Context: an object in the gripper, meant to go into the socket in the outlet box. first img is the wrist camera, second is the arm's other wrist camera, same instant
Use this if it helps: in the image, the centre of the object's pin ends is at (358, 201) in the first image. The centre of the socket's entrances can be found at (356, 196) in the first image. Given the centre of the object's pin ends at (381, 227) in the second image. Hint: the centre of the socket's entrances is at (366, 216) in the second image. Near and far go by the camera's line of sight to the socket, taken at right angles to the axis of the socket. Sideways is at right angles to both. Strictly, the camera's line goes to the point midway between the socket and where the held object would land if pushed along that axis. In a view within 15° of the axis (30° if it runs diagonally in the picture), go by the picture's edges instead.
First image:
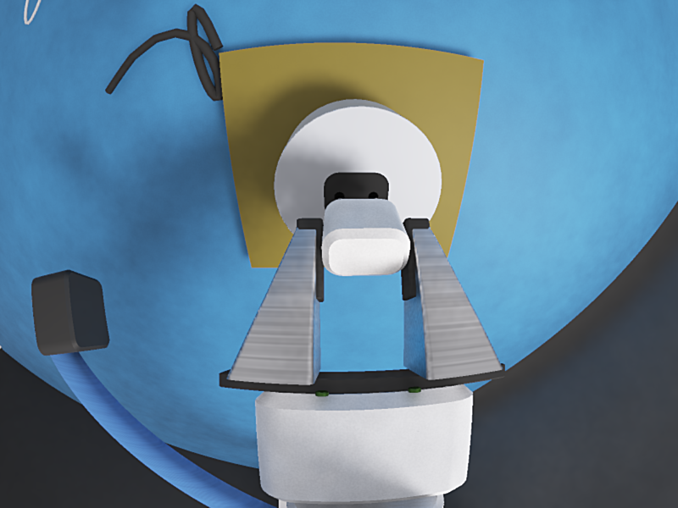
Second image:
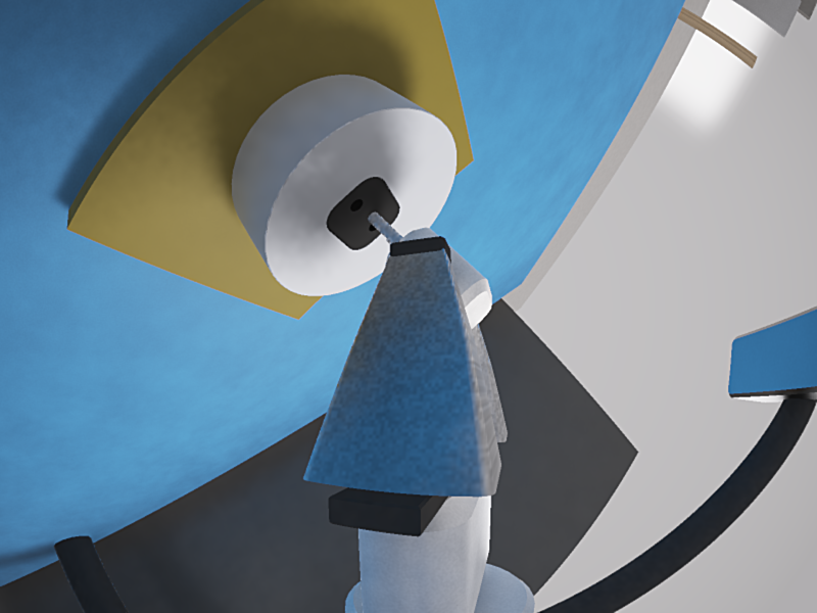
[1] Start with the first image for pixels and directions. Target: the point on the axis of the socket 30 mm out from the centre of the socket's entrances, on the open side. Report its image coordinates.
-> (362, 223)
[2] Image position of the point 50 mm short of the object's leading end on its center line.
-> (366, 255)
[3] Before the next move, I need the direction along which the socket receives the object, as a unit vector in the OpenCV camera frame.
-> [-0.04, -0.59, 0.80]
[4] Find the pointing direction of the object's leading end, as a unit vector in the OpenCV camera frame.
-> [-0.01, -0.57, 0.82]
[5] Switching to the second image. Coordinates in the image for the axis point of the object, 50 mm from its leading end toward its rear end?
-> (470, 313)
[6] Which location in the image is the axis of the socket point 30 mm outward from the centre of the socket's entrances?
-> (411, 263)
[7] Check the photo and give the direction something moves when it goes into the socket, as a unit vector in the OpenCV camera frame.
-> [-0.62, -0.71, 0.35]
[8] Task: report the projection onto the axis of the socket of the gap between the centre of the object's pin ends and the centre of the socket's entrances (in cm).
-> 0.91 cm
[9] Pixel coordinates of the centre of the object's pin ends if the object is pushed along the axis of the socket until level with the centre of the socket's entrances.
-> (368, 214)
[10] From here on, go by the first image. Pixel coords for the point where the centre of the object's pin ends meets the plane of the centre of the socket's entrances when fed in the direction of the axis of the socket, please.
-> (356, 194)
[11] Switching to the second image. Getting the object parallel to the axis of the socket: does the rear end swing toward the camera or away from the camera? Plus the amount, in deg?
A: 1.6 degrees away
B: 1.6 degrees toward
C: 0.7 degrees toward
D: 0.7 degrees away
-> A
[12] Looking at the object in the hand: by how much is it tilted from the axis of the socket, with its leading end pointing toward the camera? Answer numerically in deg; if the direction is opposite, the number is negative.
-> -1.6
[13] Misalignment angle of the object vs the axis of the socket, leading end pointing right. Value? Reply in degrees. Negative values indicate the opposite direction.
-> -2.0
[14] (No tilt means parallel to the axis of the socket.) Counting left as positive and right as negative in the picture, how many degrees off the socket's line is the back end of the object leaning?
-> -2.0°
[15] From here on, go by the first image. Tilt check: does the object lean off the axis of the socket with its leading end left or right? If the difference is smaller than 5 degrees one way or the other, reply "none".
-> none
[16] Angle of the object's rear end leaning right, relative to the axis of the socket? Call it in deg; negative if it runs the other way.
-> -1.3
